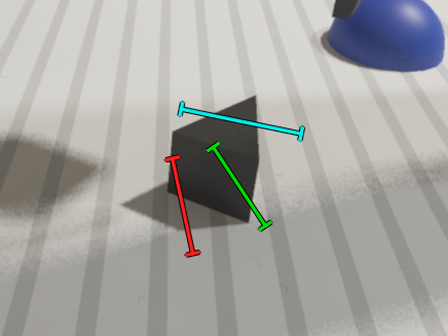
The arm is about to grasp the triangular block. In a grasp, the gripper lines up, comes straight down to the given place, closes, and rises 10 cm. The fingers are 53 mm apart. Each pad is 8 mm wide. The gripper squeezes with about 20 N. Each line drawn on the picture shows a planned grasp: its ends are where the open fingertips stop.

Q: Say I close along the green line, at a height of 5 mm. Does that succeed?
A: Yes.
